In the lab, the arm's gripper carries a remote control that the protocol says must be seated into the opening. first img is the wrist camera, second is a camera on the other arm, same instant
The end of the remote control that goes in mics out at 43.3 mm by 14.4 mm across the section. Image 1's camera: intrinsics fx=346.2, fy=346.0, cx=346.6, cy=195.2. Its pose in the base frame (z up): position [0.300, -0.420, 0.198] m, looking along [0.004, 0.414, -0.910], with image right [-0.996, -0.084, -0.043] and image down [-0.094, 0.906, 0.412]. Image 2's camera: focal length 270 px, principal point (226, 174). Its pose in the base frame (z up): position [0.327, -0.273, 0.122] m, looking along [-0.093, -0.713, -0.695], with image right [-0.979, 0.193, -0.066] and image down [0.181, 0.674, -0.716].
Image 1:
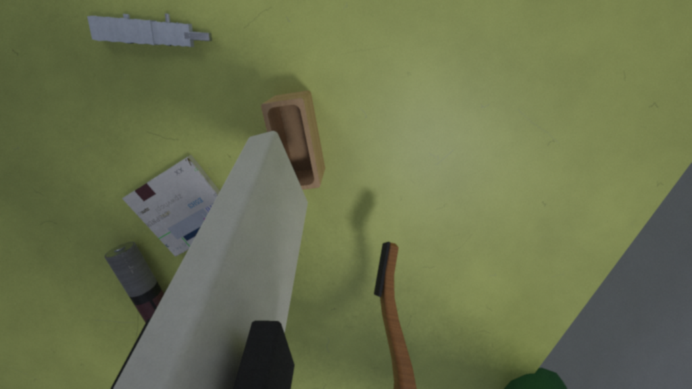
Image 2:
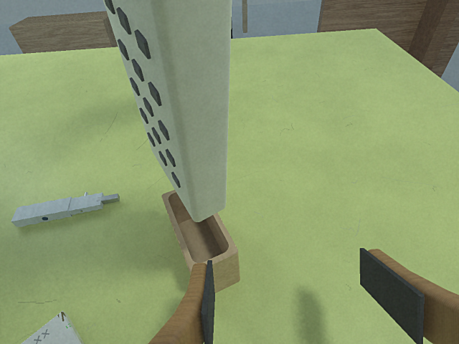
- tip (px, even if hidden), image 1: (280, 172)
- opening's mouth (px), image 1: (291, 147)
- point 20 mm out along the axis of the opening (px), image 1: (284, 159)
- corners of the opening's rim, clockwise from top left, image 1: (266, 108), (299, 103), (315, 184), (285, 187)
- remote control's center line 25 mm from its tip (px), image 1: (269, 204)
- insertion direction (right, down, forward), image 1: [0.04, -0.41, 0.91]
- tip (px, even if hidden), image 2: (186, 176)
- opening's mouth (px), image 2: (195, 219)
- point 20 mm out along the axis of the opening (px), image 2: (189, 194)
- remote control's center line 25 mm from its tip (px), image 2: (179, 135)
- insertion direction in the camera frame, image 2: [0.07, 0.72, 0.69]
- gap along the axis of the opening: 33.7 mm
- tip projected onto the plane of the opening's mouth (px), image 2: (197, 223)
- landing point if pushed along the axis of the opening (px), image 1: (292, 152)

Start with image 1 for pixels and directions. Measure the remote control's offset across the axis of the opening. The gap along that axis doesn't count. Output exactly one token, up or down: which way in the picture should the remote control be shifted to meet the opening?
up

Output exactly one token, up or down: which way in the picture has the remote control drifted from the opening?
down

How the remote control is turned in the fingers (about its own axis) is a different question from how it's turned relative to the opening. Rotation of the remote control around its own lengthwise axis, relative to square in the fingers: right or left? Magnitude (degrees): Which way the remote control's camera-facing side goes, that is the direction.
left, 13 deg

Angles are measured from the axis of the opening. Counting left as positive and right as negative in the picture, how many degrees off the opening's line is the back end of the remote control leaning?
-2°

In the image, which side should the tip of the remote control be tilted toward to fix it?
Right

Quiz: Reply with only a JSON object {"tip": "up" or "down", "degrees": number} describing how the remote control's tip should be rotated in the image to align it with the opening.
{"tip": "down", "degrees": 12}

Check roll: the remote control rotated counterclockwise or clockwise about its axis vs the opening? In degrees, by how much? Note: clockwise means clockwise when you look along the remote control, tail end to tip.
counterclockwise, 7 deg

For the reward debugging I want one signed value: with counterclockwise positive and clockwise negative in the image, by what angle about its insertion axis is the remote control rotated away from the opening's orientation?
7°
